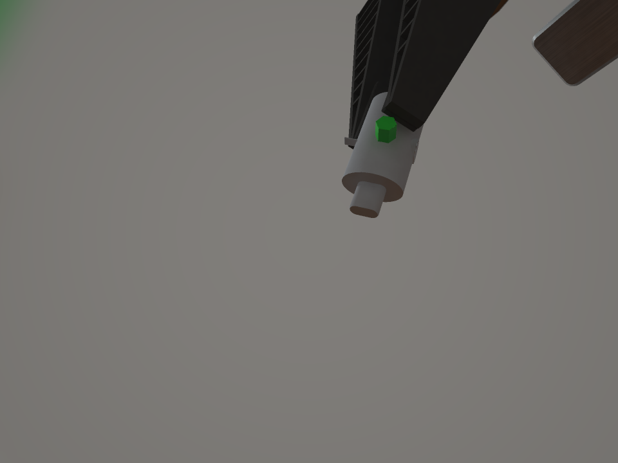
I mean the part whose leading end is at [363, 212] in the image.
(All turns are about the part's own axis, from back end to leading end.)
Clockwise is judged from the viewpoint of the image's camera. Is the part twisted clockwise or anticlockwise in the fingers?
Anticlockwise
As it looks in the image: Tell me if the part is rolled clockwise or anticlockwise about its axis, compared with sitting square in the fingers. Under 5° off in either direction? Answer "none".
Anticlockwise
